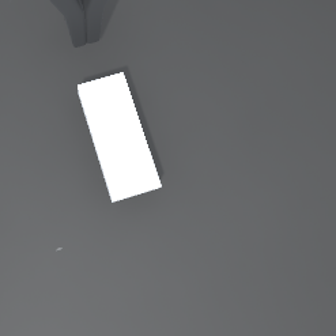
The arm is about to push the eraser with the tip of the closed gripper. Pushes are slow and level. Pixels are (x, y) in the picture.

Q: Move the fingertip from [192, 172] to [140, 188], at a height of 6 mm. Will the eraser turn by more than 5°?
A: Yes.
